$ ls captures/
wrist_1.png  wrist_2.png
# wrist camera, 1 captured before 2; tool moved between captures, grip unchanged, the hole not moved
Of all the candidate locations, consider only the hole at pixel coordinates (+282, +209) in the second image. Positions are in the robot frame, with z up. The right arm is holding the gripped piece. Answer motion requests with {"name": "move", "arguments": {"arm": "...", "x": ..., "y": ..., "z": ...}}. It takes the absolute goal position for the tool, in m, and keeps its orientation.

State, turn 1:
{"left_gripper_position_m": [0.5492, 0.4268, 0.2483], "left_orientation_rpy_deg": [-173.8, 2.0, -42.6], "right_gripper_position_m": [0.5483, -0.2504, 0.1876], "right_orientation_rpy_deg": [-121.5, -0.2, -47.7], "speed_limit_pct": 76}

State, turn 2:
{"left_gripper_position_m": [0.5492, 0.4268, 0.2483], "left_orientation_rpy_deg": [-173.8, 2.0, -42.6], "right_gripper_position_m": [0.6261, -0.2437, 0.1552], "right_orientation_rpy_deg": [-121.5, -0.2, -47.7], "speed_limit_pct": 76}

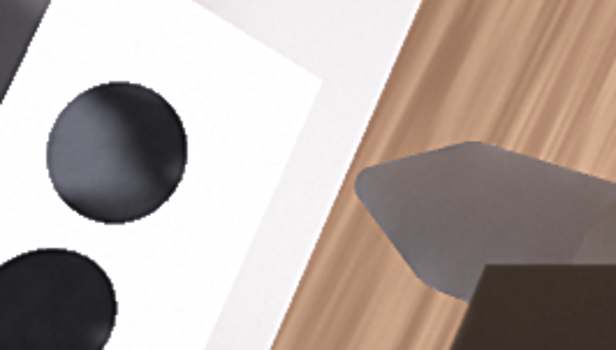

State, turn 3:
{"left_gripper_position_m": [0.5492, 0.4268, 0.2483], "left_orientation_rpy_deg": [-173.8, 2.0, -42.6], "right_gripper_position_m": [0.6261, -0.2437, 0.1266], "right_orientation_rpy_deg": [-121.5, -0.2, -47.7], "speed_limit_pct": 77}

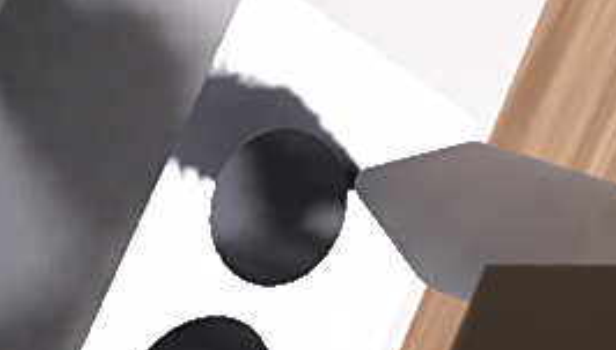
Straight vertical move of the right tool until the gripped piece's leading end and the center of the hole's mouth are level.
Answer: {"name": "move", "arguments": {"arm": "right", "x": 0.6261, "y": -0.2437, "z": 0.1253}}

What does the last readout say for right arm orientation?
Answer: [-121.5, -0.2, -47.7]

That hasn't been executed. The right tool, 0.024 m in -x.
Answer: {"name": "move", "arguments": {"arm": "right", "x": 0.6021, "y": -0.2437, "z": 0.1266}}
